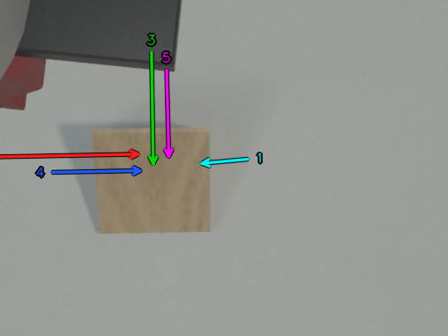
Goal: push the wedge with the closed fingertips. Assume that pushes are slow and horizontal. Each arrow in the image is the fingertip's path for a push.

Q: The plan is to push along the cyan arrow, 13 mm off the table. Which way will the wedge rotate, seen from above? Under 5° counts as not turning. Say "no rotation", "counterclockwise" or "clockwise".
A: no rotation

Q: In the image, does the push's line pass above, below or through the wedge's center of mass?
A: Through it

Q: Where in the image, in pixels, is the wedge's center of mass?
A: (153, 169)

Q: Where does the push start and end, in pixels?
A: From (247, 159) to (202, 163)
